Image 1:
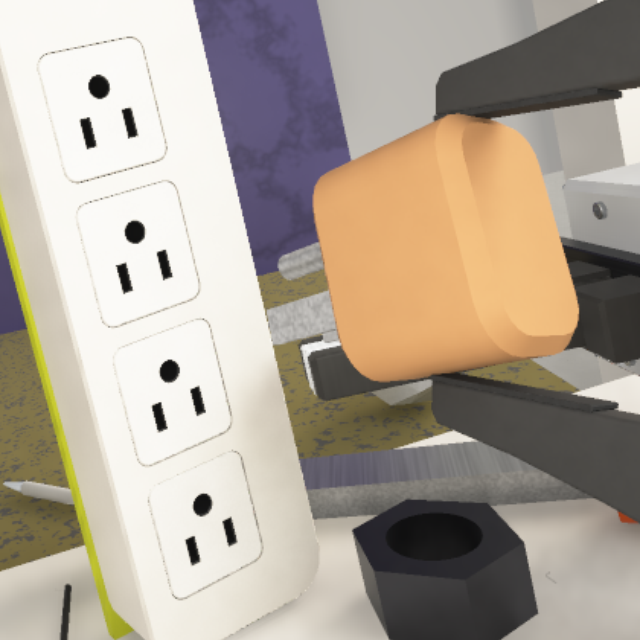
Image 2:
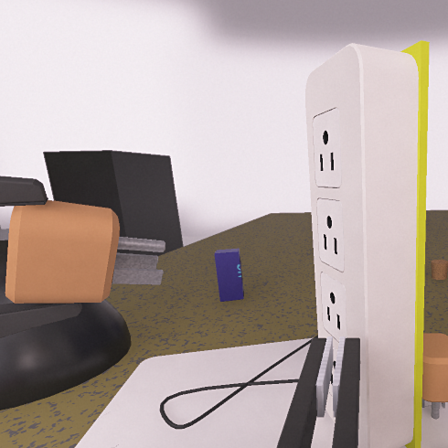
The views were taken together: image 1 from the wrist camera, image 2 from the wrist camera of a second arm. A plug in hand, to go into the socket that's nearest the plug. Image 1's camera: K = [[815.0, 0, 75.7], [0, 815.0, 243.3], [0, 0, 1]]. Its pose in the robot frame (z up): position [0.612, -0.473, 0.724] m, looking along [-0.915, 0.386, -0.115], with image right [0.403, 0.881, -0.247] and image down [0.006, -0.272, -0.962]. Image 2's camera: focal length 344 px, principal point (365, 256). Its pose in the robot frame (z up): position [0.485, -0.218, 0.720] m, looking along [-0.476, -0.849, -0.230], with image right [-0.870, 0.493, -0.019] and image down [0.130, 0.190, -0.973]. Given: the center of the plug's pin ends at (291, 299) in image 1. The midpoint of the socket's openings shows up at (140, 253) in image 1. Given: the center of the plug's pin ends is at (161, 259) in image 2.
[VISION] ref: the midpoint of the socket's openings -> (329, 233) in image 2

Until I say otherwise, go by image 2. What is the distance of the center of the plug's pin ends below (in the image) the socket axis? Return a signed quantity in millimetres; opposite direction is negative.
2.9
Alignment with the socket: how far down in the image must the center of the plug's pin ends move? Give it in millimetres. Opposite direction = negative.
-2.9
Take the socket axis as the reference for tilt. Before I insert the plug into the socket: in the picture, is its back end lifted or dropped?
Lifted
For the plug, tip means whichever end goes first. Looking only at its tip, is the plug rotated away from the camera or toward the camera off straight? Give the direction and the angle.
Away from the camera, 14°
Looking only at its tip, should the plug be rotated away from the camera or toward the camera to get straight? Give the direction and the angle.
Toward the camera, 14°
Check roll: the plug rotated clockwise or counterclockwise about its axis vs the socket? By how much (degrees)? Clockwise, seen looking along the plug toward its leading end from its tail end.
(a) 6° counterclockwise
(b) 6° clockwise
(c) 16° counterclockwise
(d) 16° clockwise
d
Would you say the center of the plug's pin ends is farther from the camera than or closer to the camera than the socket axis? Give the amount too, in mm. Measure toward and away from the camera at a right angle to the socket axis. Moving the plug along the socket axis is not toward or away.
farther, 10.3 mm
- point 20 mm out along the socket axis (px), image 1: (178, 254)
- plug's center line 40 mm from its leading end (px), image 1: (490, 236)
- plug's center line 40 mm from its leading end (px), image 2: (29, 250)
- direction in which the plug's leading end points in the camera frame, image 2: [0.74, 0.08, 0.67]
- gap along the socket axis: 73.1 mm
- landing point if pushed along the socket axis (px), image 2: (322, 240)
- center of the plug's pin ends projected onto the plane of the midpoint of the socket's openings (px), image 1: (113, 280)
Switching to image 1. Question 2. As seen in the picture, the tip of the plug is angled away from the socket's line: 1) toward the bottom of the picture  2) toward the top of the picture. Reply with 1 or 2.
1
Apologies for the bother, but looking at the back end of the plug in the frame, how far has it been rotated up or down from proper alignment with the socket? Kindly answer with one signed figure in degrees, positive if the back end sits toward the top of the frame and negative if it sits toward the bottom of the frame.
+17°
